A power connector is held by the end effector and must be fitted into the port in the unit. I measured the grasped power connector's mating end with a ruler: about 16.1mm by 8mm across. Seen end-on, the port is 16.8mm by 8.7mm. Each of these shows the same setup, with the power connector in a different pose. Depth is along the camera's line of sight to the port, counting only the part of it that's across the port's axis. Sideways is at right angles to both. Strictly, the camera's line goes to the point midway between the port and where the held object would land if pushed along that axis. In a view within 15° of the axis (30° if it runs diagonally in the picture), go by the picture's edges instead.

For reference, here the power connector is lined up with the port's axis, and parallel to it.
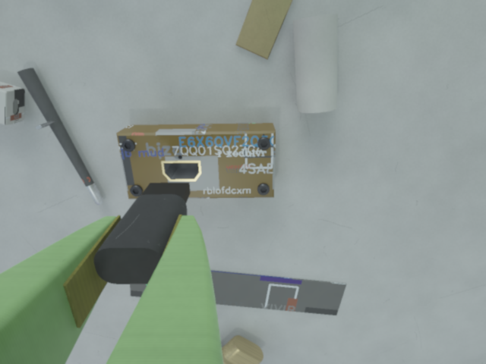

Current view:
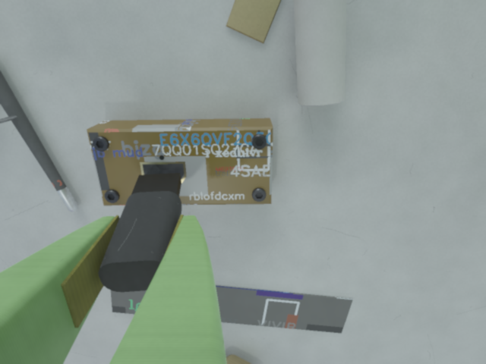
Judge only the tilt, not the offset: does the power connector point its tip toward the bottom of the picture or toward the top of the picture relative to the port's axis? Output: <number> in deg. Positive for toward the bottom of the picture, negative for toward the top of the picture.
-9
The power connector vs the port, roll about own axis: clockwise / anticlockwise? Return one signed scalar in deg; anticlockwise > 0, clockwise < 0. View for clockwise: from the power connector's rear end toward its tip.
0
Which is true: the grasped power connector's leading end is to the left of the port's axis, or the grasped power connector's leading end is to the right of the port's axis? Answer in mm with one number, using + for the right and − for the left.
-0.2
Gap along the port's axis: 4.2 mm

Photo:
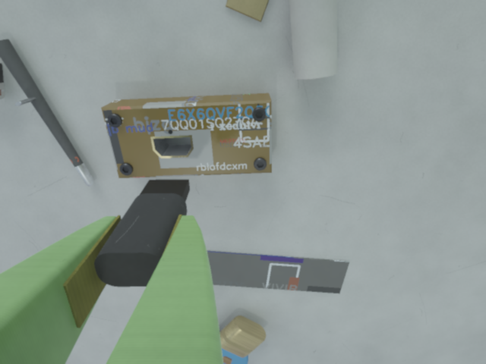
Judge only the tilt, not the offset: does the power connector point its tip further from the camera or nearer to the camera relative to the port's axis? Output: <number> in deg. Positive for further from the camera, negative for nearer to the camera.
0
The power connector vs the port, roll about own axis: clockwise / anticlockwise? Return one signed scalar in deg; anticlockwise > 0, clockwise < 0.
-2
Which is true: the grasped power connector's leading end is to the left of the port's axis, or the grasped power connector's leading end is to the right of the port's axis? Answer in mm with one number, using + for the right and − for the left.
7.4
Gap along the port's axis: 20.1 mm

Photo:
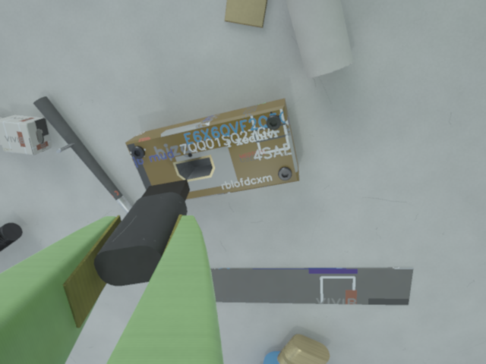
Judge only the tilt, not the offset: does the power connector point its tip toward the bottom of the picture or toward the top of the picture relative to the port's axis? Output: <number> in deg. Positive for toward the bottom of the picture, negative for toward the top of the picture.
2
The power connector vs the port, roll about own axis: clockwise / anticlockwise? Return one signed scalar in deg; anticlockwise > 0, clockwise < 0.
-4
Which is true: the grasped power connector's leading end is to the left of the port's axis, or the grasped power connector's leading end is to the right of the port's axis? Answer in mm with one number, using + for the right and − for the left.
-5.7
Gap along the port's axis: 16.7 mm

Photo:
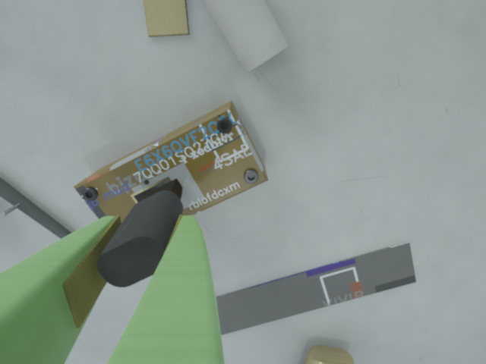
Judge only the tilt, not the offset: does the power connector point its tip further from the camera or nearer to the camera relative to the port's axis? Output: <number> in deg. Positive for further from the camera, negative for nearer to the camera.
2
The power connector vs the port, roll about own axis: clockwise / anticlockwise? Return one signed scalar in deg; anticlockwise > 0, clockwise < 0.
0
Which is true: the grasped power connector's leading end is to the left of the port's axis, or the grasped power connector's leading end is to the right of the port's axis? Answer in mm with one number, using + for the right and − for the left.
2.7
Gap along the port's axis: 0.5 mm

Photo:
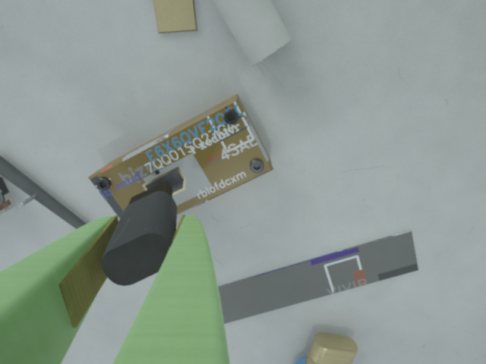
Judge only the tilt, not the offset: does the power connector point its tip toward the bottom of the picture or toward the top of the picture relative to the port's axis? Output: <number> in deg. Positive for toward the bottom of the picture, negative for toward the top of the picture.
3
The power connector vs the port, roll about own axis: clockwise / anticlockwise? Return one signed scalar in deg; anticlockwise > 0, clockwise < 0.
-4
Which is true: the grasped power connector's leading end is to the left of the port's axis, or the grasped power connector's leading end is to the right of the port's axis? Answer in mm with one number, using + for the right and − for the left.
-3.2
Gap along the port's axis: 8.1 mm

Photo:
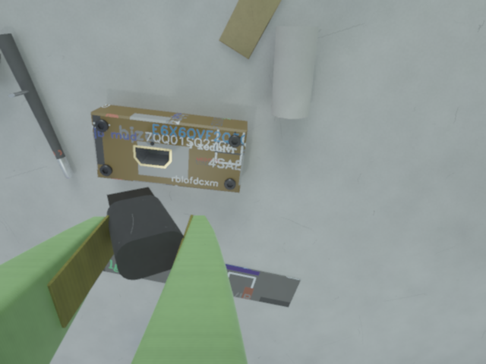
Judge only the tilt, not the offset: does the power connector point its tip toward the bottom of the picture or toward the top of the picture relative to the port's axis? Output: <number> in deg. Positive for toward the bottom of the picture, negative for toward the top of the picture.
8
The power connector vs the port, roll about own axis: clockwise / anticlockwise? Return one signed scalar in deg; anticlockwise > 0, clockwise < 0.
8
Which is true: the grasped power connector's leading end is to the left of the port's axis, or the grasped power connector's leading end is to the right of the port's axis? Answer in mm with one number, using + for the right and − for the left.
-1.0
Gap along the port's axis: 32.0 mm

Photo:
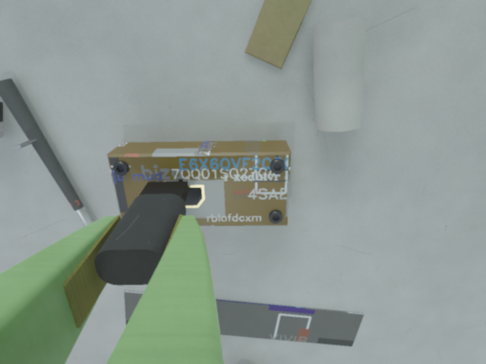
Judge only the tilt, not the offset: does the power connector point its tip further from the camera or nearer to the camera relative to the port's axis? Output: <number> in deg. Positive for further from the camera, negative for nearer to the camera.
0
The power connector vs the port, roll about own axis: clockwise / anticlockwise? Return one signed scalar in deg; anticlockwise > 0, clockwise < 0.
0
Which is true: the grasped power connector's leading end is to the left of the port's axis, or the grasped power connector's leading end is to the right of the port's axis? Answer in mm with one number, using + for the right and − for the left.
-6.1
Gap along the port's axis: 1.3 mm
